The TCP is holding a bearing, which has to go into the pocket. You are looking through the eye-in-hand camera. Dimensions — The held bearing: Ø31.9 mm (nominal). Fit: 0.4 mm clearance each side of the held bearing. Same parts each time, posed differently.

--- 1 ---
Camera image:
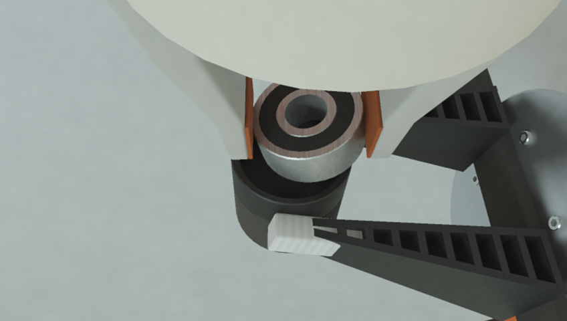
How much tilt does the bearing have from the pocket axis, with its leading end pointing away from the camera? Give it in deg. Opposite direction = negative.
2.0
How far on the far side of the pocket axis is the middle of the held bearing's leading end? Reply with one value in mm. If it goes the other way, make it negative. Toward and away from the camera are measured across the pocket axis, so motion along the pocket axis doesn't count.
2
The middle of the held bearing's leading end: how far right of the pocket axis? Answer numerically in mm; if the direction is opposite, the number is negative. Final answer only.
6
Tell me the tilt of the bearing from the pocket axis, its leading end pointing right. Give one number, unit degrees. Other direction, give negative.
13.8

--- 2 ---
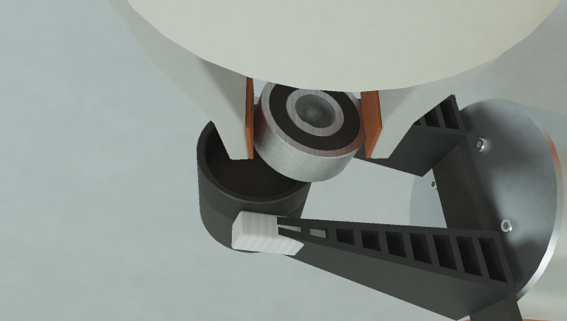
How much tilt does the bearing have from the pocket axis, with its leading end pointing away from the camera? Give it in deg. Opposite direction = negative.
-2.3
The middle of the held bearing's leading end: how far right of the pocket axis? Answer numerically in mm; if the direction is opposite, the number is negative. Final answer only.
12
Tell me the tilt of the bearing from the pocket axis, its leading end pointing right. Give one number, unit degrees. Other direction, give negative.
-9.9

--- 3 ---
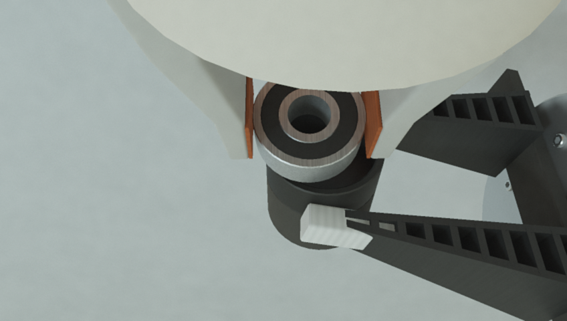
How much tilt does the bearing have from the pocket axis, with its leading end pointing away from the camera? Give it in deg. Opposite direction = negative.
15.4
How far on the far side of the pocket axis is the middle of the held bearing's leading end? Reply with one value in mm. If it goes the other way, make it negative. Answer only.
-2
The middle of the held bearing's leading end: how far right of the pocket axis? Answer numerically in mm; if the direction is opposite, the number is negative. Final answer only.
-6

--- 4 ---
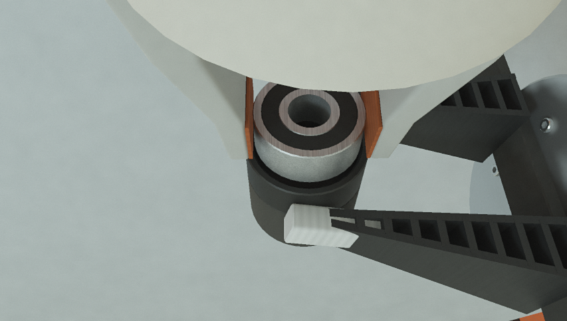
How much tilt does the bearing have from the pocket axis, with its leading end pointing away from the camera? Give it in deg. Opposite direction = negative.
0.0
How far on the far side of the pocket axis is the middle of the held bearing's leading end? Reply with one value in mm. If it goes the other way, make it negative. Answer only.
0
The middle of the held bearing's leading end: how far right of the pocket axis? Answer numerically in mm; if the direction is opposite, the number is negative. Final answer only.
0
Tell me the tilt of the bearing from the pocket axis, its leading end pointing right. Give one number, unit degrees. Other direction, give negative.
0.0
